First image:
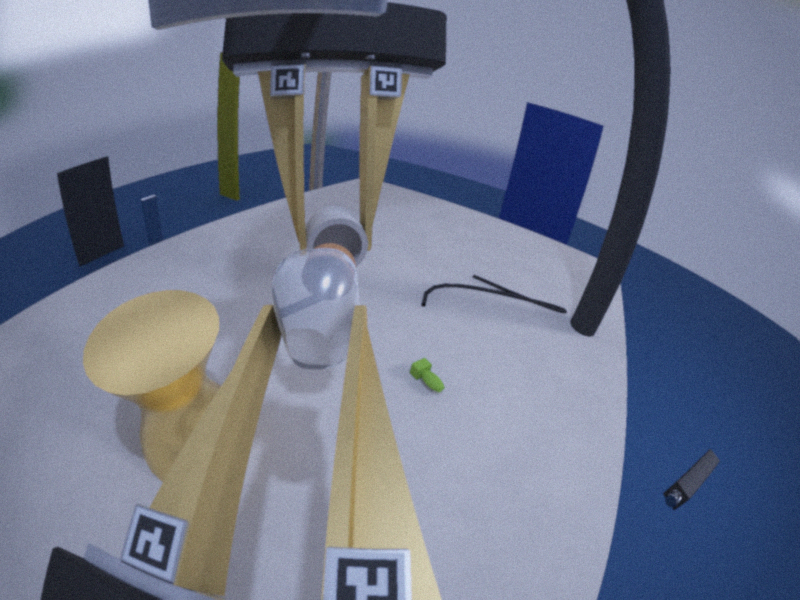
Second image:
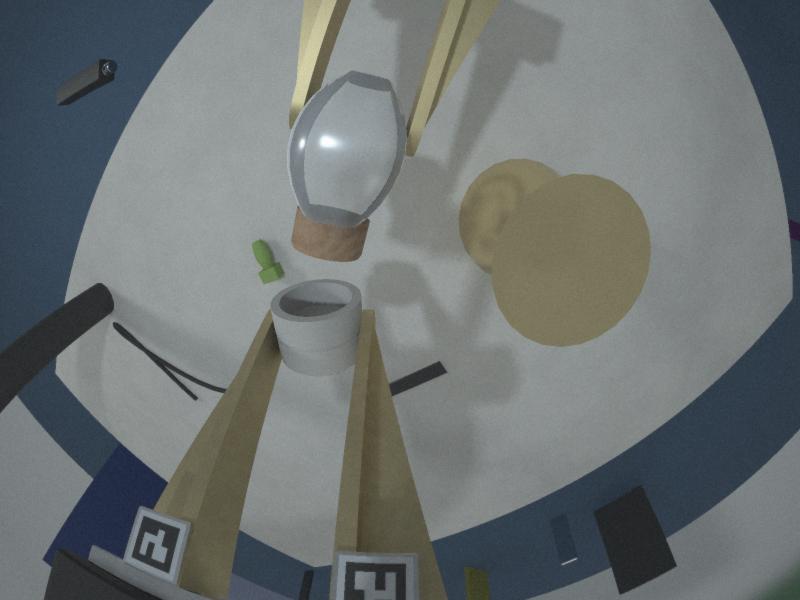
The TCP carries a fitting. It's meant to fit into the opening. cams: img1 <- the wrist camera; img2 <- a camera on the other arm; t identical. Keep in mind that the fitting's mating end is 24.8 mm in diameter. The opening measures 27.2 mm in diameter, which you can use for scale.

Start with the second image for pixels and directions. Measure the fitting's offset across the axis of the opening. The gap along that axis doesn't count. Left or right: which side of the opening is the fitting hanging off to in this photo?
right
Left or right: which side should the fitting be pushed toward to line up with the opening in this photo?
left
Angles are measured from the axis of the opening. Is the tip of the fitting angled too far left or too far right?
Too far left
